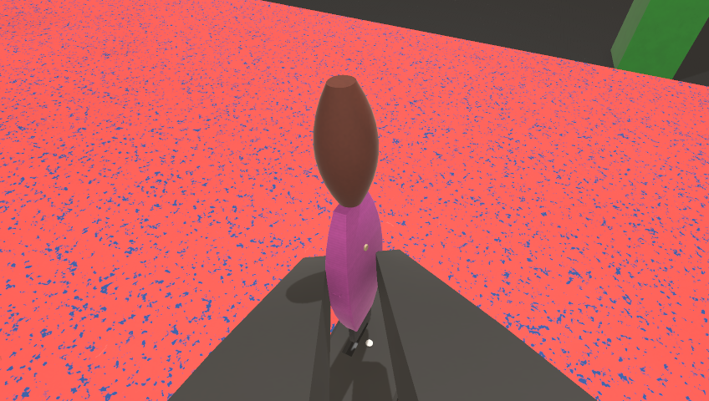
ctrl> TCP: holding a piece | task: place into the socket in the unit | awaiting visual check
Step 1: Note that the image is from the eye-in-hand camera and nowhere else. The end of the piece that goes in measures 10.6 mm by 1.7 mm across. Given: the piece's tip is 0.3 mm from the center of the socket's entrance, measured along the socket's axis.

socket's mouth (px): (355, 337)
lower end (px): (360, 328)
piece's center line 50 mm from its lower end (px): (350, 192)
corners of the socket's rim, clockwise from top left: (359, 319), (368, 323), (351, 356), (341, 352)
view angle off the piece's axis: 35°
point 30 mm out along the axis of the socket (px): (363, 270)
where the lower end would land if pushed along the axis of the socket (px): (360, 328)
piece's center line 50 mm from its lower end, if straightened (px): (378, 199)
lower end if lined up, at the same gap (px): (355, 336)
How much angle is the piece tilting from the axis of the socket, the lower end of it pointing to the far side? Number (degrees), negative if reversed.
-2
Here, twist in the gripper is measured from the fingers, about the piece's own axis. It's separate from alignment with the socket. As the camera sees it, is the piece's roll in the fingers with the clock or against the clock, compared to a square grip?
with the clock
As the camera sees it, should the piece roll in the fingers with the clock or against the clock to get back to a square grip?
against the clock
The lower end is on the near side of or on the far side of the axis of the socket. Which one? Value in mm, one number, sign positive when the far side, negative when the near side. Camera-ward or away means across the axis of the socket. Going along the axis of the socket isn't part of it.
3.0
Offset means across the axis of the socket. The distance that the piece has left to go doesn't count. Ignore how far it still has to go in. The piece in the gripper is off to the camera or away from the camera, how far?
Away from the camera, 3.0 mm.
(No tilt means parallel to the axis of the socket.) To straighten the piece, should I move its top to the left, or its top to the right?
Top to the right
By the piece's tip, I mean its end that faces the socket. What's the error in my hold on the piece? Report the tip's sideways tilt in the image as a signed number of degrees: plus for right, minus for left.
7°
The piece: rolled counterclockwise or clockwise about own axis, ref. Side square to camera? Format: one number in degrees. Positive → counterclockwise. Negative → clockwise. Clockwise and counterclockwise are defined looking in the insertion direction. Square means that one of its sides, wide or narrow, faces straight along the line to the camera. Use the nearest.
-30
